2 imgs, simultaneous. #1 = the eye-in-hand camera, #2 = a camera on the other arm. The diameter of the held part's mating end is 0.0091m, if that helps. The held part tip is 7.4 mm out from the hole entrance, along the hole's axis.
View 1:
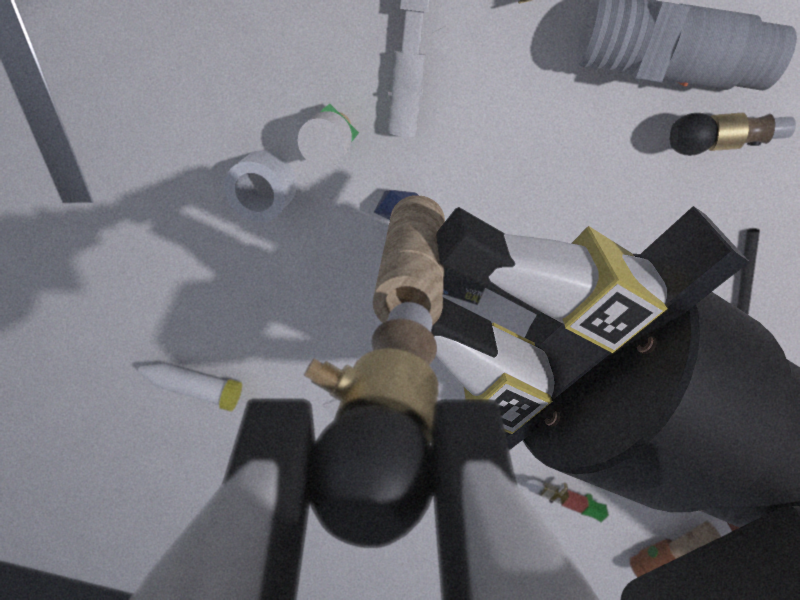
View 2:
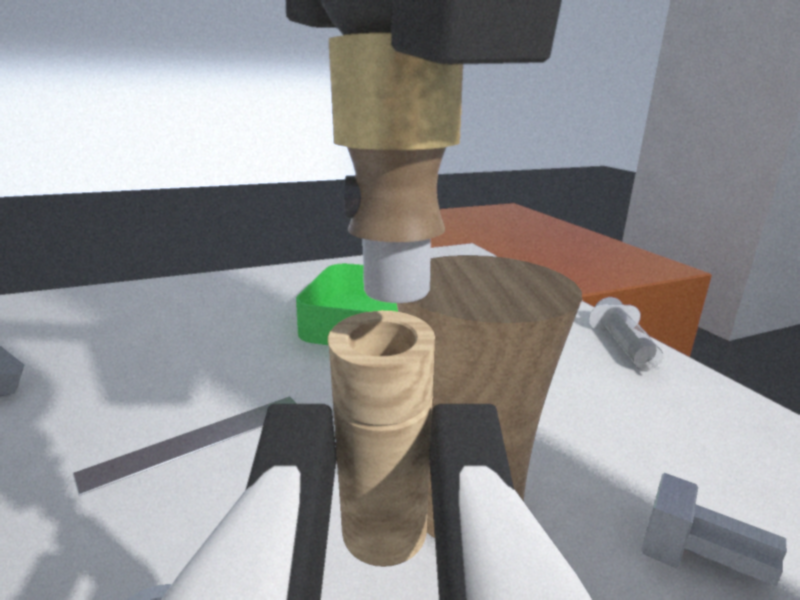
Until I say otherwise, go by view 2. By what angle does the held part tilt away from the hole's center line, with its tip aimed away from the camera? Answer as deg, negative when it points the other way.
-5.3

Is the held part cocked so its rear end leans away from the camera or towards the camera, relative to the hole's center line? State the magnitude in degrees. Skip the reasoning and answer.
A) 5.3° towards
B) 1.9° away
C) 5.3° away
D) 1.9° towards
C

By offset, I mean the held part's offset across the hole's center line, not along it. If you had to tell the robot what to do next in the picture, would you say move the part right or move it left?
I'd say move it left.

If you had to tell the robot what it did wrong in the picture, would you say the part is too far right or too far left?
I'd say it's too far right.

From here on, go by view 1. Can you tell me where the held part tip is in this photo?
(410, 319)

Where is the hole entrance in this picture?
(407, 305)

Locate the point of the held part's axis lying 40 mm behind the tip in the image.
(370, 478)

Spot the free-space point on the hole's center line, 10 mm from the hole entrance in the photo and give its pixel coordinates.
(403, 334)

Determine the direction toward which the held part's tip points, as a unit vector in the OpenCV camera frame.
[0.17, -0.54, 0.83]

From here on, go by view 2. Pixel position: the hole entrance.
(381, 336)

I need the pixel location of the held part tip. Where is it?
(396, 290)

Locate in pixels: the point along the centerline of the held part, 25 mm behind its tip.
(396, 97)

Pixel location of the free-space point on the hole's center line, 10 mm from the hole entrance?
(380, 273)

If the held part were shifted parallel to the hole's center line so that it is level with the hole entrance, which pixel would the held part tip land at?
(396, 336)

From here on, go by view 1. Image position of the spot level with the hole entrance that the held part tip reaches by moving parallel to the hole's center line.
(412, 299)

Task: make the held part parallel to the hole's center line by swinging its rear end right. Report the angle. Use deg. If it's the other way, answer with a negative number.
4.8

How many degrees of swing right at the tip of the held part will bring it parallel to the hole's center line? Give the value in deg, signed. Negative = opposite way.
-4.8
